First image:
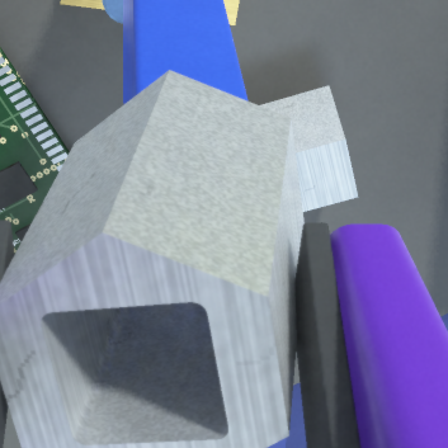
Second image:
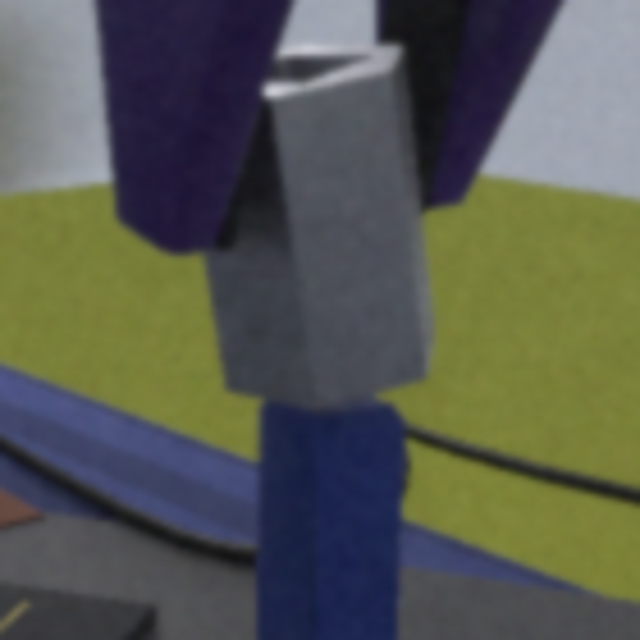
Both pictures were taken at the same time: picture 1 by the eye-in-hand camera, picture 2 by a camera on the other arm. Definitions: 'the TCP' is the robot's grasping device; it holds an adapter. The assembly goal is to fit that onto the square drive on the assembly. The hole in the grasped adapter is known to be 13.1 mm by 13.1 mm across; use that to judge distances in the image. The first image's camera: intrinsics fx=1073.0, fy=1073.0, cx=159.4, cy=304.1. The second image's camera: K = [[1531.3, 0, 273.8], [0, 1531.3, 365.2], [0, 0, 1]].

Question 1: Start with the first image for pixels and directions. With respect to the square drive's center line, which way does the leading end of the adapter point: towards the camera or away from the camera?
Away

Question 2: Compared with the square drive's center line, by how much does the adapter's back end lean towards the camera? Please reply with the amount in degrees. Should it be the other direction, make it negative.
2

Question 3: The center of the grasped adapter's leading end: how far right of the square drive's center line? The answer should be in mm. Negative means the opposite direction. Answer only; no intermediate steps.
0.2

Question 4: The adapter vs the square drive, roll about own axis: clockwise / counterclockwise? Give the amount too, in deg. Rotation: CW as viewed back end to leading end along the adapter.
18 degrees counterclockwise

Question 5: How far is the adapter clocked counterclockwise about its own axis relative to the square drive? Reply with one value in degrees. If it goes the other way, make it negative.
18

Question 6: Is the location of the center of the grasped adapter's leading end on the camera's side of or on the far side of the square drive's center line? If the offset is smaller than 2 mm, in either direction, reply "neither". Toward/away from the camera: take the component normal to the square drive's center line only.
neither

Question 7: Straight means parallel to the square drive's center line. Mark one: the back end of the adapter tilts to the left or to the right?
left

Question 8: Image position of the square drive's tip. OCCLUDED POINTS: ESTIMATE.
(187, 170)

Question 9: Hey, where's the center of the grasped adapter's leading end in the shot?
(191, 187)

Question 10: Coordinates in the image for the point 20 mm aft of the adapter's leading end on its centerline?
(162, 285)

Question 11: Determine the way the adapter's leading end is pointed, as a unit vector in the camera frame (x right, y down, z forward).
[0.15, -0.53, 0.83]

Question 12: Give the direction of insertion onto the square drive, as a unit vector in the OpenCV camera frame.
[-0.03, -0.56, 0.83]

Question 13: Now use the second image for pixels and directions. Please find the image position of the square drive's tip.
(331, 398)

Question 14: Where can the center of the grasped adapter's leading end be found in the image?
(332, 364)

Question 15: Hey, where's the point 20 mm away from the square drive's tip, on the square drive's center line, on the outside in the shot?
(335, 226)

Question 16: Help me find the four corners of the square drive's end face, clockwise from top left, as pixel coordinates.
(268, 393), (343, 380), (396, 403), (318, 417)

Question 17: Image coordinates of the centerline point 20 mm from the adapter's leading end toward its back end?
(309, 195)

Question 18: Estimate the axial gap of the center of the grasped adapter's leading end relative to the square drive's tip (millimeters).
4.0

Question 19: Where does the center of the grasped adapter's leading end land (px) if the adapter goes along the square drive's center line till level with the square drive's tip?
(332, 398)

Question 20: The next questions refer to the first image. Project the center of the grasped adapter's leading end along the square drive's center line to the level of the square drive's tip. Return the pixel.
(189, 169)

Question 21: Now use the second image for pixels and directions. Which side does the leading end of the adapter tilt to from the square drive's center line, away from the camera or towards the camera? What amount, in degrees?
6 degrees away

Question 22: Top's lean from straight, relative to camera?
6° toward the camera.
